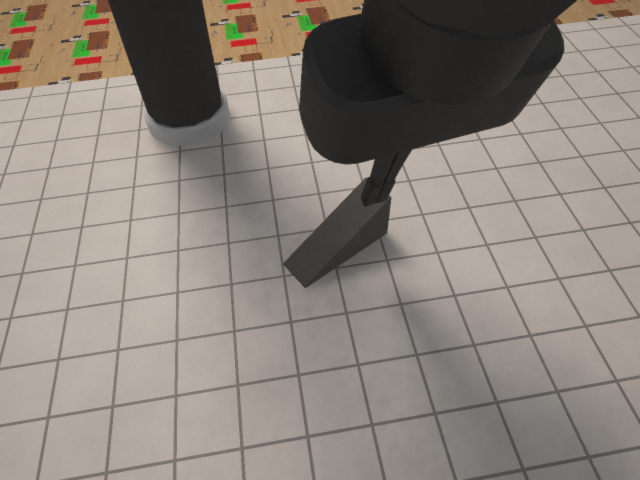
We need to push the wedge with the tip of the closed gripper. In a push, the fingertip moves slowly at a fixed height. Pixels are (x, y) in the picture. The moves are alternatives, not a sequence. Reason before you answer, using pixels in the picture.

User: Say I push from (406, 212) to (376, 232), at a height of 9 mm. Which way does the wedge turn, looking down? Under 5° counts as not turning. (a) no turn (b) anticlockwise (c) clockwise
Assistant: Center of mass: (348, 229)
Looking along the push, its line passes 13 mm left of the center of mass.
Pushing on the left turns it clockwise.
Answer: c

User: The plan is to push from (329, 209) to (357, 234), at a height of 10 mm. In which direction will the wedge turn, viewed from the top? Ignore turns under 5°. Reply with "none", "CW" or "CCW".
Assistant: Center of mass: (348, 229)
Looking along the push, its line passes 5 mm left of the center of mass.
Pushing on the left turns it clockwise.
Answer: CW

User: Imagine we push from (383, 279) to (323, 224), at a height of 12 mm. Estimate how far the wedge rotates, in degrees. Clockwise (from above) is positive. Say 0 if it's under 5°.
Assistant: Center of mass: (348, 229)
Looking along the push, its line passes 10 mm left of the center of mass.
Pushing on the left turns it clockwise.
Answer: 49
